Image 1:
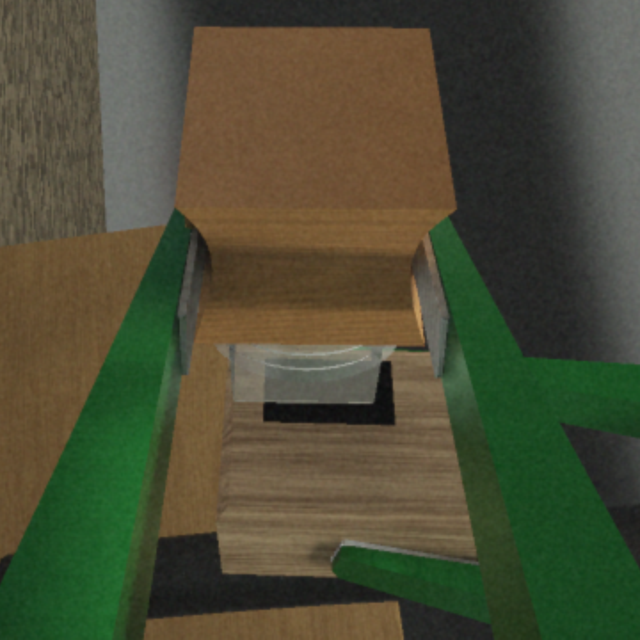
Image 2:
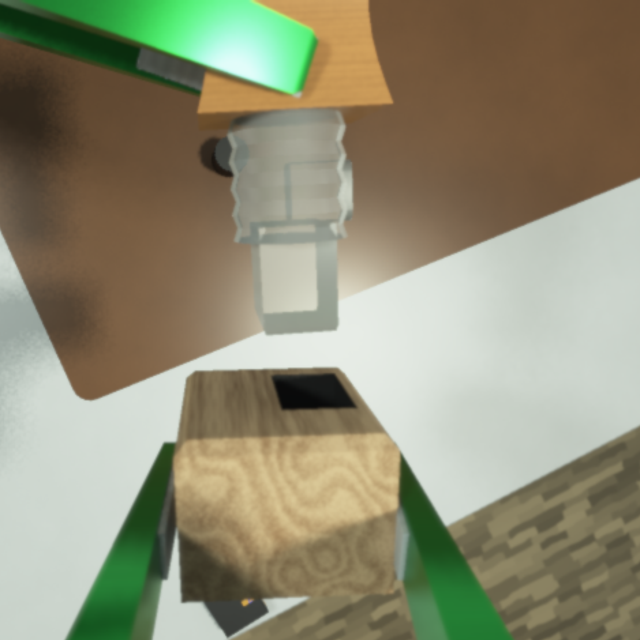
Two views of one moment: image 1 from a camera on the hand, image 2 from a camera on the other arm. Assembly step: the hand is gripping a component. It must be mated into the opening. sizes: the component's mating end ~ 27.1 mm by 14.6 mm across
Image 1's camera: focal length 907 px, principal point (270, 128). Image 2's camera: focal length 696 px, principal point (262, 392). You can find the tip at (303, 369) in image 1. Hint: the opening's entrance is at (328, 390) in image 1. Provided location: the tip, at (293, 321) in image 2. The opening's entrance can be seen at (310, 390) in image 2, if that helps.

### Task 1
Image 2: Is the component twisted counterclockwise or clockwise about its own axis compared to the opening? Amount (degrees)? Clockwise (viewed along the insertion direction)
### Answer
counterclockwise, 1°
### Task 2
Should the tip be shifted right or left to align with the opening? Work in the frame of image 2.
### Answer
right
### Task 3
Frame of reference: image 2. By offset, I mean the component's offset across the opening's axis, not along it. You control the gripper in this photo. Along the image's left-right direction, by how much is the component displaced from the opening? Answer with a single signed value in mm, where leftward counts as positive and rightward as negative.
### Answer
+3.7 mm
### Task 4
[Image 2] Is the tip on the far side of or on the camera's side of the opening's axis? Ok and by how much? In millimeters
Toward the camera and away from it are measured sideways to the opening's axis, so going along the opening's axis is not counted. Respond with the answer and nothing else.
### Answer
far side, 5.2 mm
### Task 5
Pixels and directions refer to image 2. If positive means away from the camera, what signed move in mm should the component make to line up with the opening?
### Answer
-5.2 mm
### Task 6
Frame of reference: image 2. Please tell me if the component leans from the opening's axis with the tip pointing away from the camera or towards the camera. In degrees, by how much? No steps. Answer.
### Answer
0°
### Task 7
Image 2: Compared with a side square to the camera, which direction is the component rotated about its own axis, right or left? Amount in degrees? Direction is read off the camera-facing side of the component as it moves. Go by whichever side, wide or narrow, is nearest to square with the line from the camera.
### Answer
right, 7°
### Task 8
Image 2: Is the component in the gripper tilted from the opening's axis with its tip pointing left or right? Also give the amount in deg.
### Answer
right, 2°
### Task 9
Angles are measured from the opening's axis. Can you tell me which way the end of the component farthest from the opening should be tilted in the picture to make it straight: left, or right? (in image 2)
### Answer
Right
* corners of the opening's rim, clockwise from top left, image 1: (265, 358), (391, 361), (395, 425), (262, 422)
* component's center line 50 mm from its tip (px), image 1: (308, 218)
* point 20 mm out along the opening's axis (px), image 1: (332, 339)
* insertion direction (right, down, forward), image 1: [0.01, 0.71, 0.71]
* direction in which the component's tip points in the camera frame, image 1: [0.01, 0.68, 0.74]
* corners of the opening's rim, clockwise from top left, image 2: (270, 374), (334, 373), (358, 408), (281, 410)
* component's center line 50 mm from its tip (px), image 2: (282, 67)
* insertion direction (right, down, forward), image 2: [0.01, 0.96, 0.28]
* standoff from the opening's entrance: 13.7 mm
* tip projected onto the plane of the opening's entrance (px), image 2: (293, 383)
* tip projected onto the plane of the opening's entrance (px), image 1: (301, 403)
